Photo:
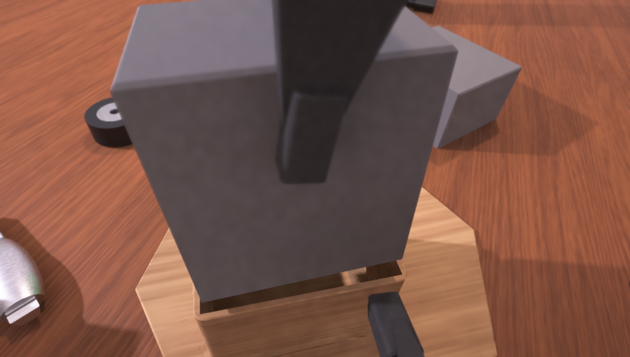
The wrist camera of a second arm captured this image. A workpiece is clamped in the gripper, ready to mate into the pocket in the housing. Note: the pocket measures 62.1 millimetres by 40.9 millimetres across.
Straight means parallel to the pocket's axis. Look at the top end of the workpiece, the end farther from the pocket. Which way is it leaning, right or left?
Left
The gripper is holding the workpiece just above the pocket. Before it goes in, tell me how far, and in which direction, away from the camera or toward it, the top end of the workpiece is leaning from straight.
2 degrees, away from the camera
